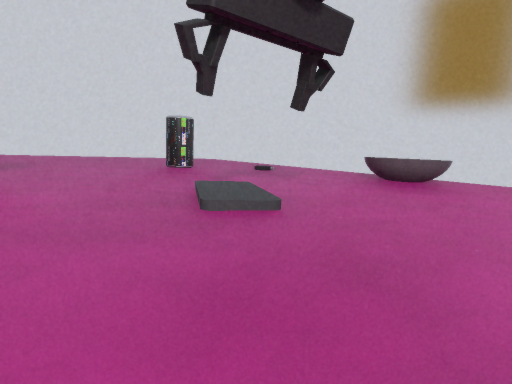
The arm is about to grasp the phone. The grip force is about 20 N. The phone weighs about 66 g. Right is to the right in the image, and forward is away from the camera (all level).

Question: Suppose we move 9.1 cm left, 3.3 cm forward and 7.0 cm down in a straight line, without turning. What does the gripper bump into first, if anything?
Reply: Nothing
